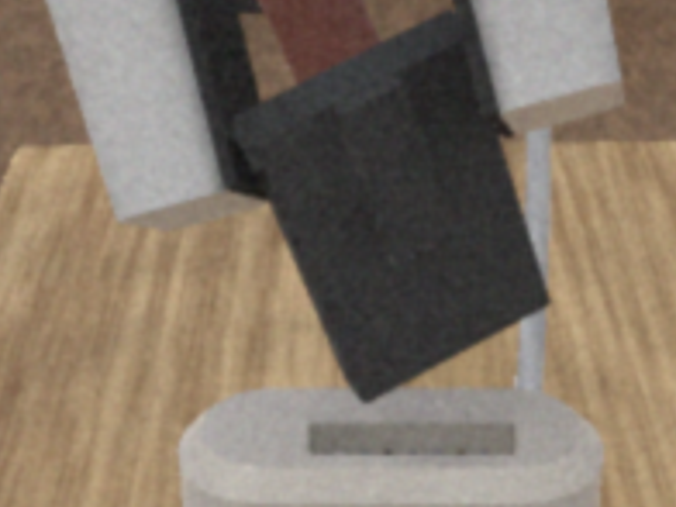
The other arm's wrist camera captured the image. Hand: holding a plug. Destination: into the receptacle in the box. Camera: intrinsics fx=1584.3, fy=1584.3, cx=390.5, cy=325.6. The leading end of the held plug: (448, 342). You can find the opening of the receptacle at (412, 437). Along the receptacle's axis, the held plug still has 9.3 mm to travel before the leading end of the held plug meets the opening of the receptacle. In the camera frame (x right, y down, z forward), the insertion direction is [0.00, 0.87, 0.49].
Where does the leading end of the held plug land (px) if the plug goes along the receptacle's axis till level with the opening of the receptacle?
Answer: (446, 441)
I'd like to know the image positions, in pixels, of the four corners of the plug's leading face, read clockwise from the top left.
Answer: (343, 379), (527, 280), (553, 306), (364, 408)
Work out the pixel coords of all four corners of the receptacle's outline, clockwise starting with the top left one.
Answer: (308, 421), (515, 421), (520, 454), (305, 454)
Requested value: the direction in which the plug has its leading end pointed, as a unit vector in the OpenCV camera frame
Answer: [0.30, 0.75, 0.59]
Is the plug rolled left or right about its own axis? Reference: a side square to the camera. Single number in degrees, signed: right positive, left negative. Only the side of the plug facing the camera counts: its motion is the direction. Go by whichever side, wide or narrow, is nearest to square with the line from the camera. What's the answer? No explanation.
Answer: 13
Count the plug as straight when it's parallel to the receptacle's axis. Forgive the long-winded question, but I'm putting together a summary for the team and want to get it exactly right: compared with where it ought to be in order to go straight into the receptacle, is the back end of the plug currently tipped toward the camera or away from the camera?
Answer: Toward
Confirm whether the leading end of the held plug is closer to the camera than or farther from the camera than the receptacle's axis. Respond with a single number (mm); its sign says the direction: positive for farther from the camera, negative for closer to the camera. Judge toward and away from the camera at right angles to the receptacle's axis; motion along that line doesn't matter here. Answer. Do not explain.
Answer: -0.4
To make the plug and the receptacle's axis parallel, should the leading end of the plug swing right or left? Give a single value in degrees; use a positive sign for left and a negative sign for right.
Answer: 17
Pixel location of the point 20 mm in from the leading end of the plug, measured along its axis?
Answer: (371, 134)
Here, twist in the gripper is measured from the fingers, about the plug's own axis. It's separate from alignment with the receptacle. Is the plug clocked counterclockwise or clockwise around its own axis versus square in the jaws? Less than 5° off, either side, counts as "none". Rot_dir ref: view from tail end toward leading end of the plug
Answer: counterclockwise
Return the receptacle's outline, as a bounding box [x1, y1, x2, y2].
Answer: [305, 421, 520, 454]
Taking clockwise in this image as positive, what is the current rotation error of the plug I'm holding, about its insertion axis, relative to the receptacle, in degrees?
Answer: -23°
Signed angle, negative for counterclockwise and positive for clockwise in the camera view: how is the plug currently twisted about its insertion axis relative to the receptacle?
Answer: -23°
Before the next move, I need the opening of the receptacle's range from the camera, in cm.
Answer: 13.0 cm
